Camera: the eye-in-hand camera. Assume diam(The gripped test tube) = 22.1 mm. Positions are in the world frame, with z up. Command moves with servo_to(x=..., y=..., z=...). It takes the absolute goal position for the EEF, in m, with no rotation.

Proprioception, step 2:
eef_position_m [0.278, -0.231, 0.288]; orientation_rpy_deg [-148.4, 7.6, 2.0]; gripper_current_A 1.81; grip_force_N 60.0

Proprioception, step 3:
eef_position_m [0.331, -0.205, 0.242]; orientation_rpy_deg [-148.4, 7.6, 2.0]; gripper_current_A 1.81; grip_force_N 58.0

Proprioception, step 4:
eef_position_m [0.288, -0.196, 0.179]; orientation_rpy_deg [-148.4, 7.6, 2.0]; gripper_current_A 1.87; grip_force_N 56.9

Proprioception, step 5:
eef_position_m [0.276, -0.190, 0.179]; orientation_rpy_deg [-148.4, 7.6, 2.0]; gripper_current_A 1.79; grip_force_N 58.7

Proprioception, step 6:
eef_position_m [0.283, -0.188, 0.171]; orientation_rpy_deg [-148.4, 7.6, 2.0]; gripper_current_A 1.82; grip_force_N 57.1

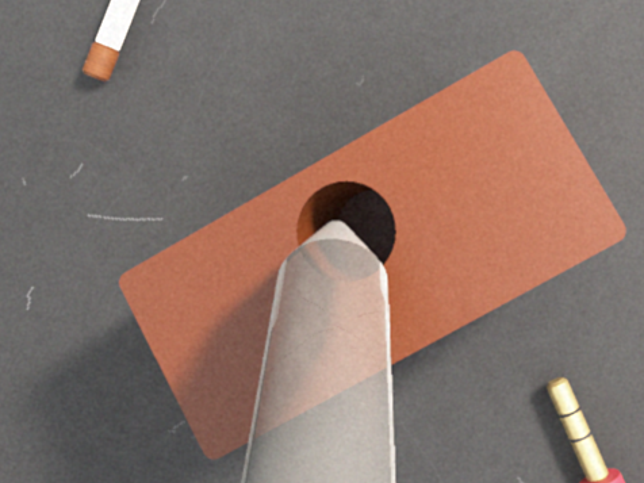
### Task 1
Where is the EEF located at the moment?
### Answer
[0.283, -0.188, 0.171]

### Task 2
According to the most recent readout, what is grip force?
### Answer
57.1 N

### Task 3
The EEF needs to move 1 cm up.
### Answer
servo_to(x=0.283, y=-0.188, z=0.181)
